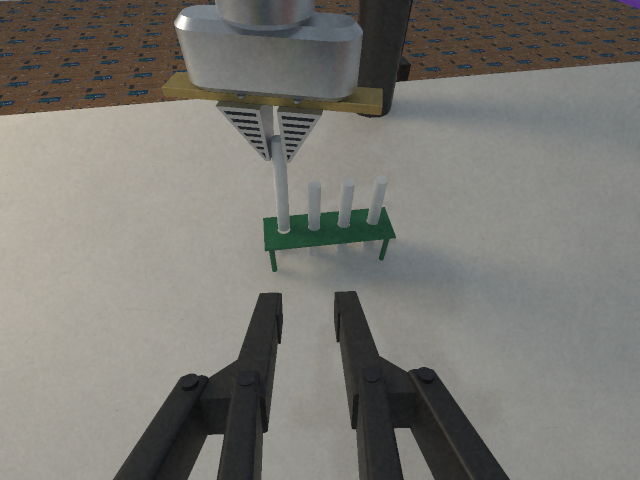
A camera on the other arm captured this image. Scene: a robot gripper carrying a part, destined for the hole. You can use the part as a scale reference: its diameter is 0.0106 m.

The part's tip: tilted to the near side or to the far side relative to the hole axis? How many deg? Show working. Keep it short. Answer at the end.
If it were straight, the part would be seen about 42° from end-on
It's seen about 45° from end-on
Its back end leans 45 - 42 = 3° to the far side, so its tip points to the near side
So: Near side, 3 degrees
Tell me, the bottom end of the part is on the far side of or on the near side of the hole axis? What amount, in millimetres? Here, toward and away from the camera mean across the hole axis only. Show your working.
Tip at (284, 227), hole at (283, 228)
Gap along the axis ≈ 0.4 mm
Pushed straight in, it lands at (284, 228)
Its miss has a component of 0.7 px to the far side
Scale that way ≈ 0.83 px/mm
Offset = 0.7 / 0.83 = 0.8 mm
So: Far side, 0.8 mm
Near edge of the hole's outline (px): (284, 233)
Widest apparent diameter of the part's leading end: 11 px
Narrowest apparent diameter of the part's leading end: 7 px
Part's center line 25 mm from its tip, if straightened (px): (282, 208)
